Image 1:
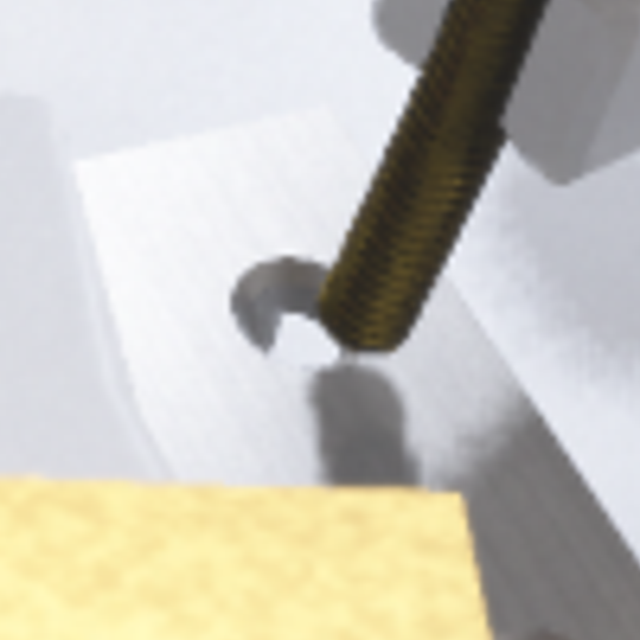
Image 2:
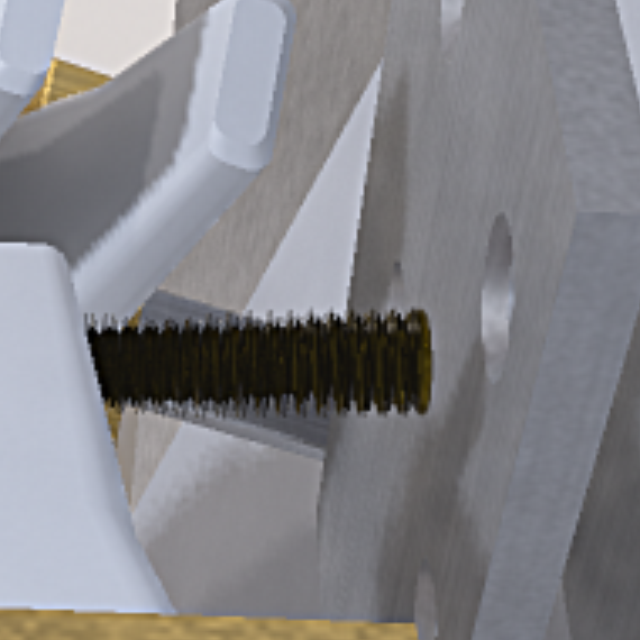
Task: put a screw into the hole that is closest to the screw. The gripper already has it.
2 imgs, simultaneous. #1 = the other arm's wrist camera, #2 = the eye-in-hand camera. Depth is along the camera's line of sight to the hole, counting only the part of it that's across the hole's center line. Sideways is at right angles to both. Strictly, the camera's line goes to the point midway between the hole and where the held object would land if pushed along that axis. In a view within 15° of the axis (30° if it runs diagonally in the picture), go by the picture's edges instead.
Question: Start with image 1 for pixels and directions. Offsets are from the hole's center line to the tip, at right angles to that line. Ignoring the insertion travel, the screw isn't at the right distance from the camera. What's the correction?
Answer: Move it farther from the camera.

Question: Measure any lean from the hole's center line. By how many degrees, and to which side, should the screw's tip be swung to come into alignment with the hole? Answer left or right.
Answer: 3 degrees, right

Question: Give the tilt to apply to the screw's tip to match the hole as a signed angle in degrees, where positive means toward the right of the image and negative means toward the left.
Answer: +3°

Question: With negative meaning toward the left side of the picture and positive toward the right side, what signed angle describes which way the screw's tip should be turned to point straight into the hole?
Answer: +3°

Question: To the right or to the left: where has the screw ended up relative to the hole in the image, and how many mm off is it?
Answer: To the right, 4.7 mm

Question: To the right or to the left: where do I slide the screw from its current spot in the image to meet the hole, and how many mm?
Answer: To the left, 4.7 mm
